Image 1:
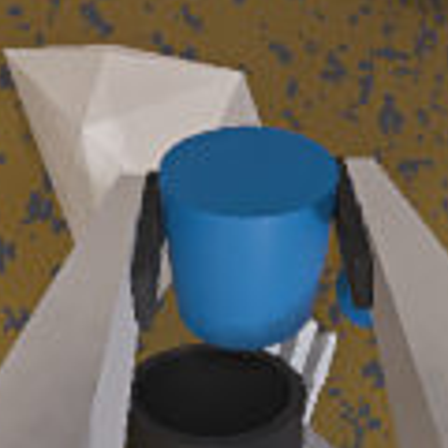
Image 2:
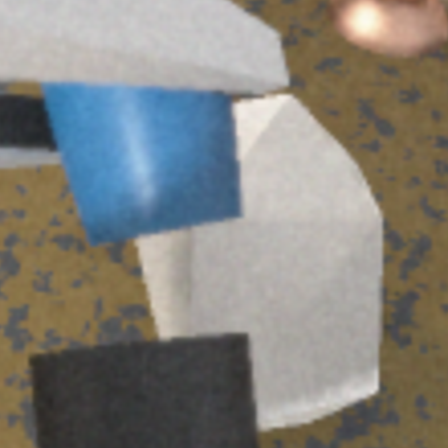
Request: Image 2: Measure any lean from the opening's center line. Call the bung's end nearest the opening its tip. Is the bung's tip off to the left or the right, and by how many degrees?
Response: The right, 5°

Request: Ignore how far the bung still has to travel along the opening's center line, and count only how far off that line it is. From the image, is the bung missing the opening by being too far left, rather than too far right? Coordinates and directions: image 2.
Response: No

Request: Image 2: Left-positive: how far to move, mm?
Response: 4.9 mm

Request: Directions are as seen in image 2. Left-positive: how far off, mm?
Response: -4.9 mm

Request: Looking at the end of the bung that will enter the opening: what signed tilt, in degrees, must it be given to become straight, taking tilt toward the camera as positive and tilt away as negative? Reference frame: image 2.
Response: 8°

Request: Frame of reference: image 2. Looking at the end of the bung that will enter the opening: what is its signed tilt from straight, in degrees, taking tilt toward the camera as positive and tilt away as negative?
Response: -8°

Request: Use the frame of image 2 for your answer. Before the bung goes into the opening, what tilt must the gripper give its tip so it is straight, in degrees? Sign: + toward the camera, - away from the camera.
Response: +8°
